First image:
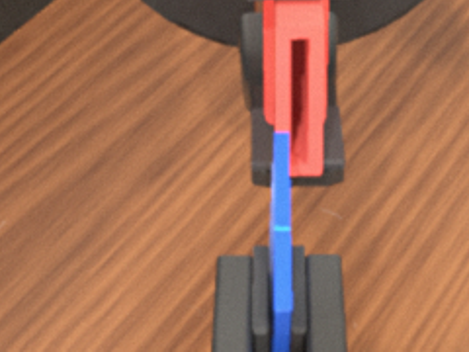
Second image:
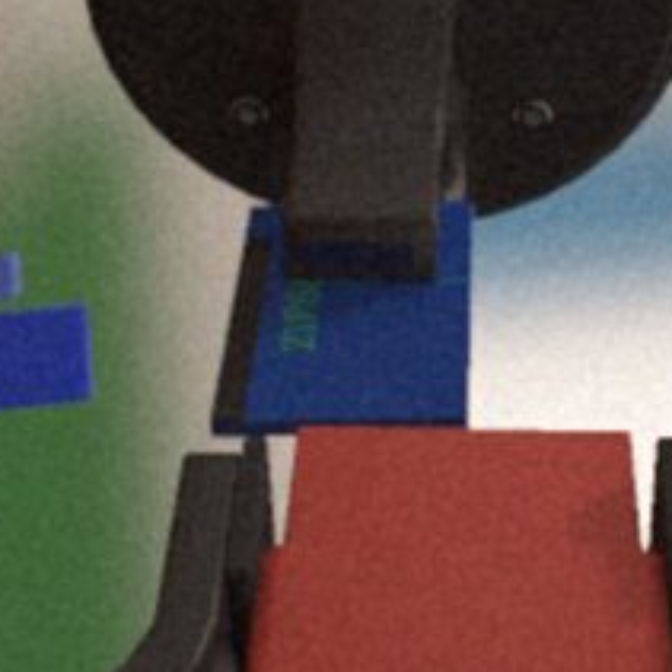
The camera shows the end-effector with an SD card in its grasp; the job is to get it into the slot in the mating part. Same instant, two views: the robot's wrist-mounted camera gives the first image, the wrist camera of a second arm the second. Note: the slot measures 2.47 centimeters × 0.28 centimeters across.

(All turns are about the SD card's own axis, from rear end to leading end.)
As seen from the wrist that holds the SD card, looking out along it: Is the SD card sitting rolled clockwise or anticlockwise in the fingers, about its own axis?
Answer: clockwise
